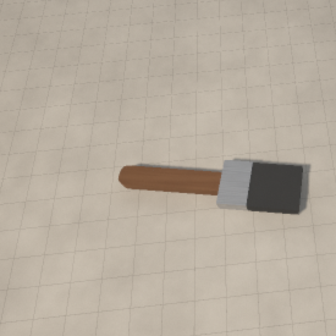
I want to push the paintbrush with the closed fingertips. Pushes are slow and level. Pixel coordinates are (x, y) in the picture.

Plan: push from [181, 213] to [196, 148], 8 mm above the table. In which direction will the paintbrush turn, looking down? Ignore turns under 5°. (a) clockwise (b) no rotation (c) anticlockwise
a

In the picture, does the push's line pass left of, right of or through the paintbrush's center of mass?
Left of it

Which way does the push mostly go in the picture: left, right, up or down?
up
